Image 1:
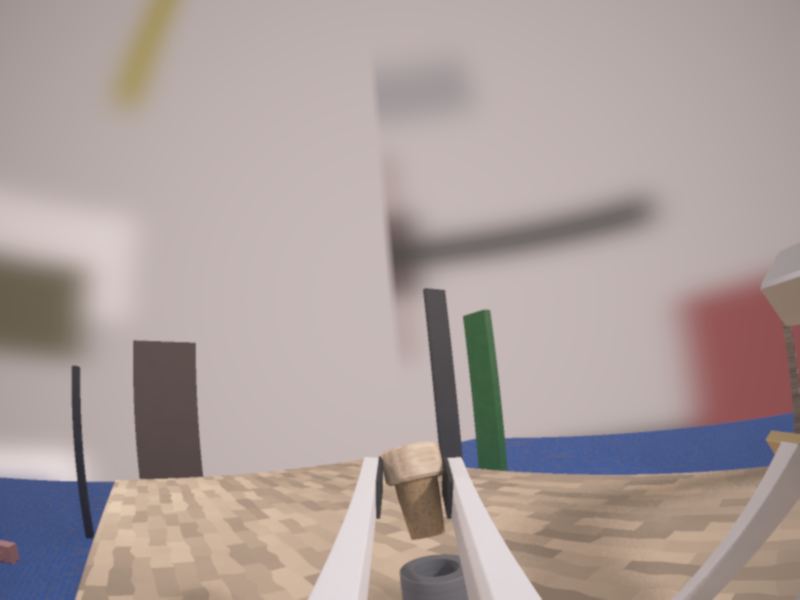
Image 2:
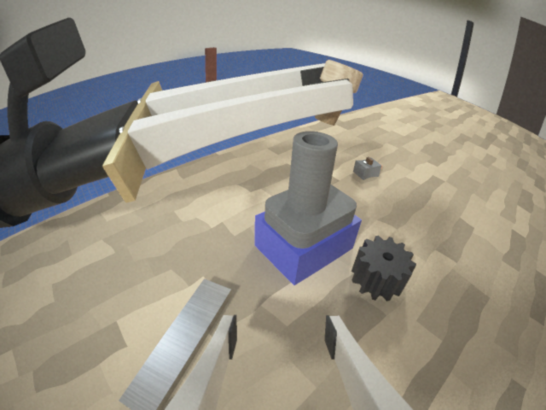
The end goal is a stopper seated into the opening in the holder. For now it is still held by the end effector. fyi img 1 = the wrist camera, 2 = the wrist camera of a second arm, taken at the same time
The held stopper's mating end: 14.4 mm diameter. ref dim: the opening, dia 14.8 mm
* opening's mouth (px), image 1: (436, 567)
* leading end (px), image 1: (428, 536)
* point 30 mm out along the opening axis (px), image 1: (429, 482)
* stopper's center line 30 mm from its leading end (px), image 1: (409, 451)
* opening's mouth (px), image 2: (315, 139)
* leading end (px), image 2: (324, 121)
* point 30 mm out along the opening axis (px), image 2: (322, 85)
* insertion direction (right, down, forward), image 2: [-0.05, 0.80, 0.60]
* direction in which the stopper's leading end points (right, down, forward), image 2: [-0.30, 0.84, 0.45]
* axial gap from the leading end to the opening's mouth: 10.3 mm
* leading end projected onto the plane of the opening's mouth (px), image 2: (322, 138)
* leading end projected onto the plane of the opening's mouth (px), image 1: (430, 563)

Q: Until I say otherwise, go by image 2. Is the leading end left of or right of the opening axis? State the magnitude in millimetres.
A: right, 3.4 mm

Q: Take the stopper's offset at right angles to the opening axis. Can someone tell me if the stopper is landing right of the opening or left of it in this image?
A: It's landing right of it.

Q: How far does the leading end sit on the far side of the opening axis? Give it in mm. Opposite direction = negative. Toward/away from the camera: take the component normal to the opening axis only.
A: 2.8

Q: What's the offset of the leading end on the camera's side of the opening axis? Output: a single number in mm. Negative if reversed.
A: -2.8

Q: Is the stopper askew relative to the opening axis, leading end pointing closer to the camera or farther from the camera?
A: closer

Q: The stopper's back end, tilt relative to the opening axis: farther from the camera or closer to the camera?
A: farther

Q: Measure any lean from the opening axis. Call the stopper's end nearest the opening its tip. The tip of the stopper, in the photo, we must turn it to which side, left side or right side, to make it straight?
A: right

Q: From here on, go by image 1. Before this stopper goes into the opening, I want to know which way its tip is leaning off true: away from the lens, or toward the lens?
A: Toward the lens
